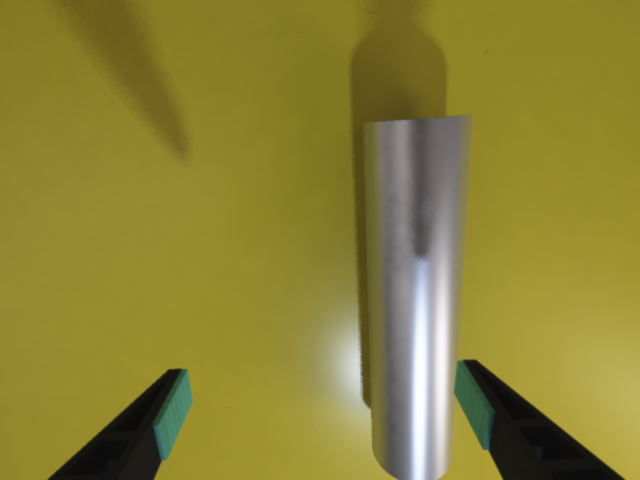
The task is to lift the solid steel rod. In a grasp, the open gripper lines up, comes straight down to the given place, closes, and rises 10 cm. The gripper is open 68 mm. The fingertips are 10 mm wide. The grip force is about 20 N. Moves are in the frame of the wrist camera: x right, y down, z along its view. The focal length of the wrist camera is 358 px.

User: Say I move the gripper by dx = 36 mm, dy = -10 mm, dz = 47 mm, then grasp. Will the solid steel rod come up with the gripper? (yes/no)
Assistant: yes

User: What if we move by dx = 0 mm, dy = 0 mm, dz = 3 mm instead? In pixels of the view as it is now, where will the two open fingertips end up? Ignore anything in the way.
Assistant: (194, 379) and (450, 371)

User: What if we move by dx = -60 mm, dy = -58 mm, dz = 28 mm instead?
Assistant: (42, 176) and (245, 170)

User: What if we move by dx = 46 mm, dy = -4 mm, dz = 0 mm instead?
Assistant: (371, 370) and (635, 362)
